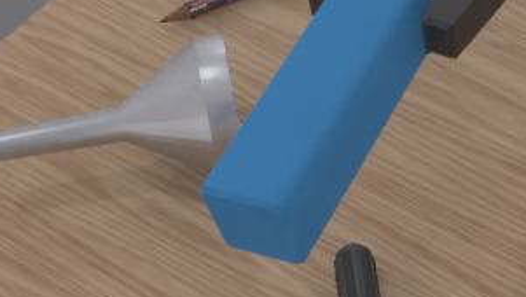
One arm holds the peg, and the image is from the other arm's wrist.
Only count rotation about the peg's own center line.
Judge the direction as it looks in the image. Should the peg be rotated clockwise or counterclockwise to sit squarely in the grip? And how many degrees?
Clockwise, 9 degrees
